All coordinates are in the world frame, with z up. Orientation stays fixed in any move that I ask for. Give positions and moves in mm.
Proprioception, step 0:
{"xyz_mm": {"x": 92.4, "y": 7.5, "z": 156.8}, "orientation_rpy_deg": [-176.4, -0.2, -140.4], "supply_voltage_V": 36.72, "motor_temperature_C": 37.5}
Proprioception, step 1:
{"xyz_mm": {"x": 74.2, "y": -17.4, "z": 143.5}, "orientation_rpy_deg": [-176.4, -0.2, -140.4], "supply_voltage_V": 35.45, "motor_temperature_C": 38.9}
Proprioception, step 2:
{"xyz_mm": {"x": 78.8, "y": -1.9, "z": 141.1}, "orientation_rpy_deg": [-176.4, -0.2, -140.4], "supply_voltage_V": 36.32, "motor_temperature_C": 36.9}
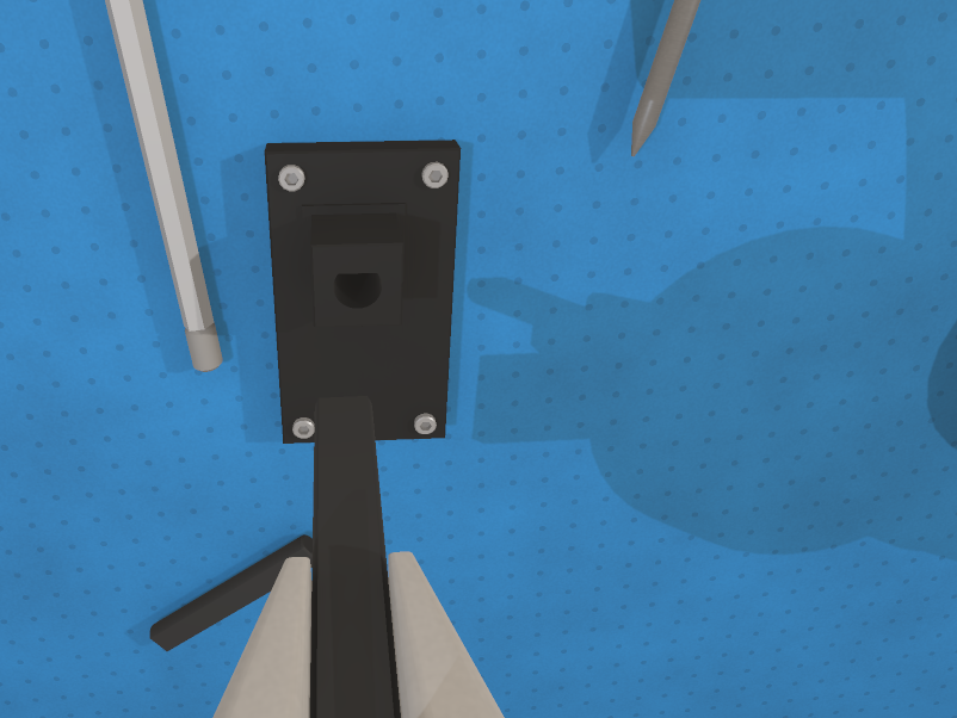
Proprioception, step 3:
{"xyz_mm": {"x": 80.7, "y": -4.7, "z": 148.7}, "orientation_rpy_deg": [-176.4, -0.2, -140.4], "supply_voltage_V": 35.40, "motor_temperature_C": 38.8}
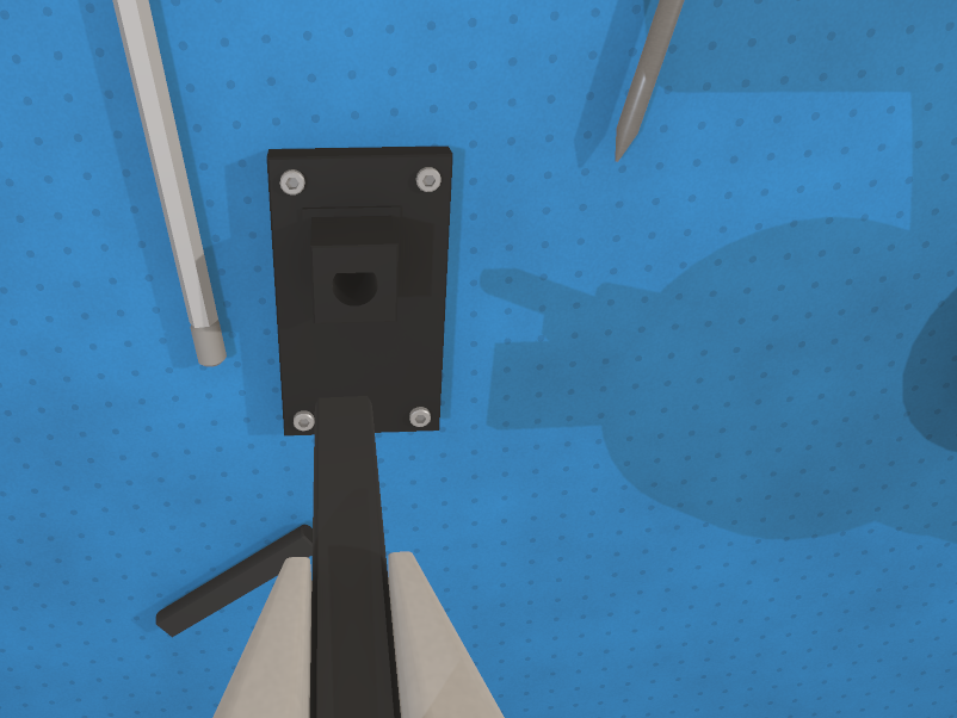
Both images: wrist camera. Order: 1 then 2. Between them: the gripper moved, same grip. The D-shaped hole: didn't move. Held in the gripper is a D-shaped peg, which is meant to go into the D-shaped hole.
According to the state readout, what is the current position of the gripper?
{"x": 80.7, "y": -4.7, "z": 148.7}
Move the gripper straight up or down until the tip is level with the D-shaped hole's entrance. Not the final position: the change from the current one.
{"x": 0.0, "y": 0.0, "z": -45.0}
